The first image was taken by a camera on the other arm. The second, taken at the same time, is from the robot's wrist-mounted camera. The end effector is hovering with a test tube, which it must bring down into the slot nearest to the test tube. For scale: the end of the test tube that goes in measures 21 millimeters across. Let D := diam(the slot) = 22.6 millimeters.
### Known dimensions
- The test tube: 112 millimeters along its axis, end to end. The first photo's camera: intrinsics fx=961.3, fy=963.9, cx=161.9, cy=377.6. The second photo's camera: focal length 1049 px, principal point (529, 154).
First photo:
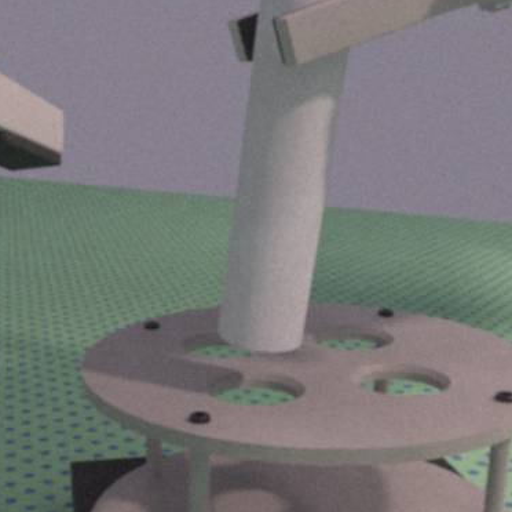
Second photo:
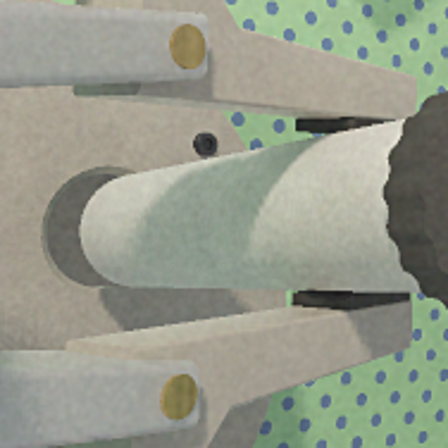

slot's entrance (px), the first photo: (254, 388)
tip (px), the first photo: (259, 339)
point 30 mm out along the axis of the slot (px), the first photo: (257, 273)
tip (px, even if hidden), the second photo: (136, 230)
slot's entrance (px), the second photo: (108, 231)
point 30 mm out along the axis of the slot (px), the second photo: (182, 241)
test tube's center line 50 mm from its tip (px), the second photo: (256, 219)
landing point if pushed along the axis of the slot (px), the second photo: (105, 226)
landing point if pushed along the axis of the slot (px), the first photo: (257, 389)
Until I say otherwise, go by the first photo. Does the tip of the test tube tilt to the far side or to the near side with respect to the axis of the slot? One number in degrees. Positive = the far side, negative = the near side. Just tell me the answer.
3.3
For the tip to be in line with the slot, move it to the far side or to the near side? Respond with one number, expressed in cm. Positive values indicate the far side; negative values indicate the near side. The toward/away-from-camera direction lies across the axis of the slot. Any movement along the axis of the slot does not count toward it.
0.07
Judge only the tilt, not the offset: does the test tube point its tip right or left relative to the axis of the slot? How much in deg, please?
left, 6.7°
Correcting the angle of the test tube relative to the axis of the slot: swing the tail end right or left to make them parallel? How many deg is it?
left, 6.7°
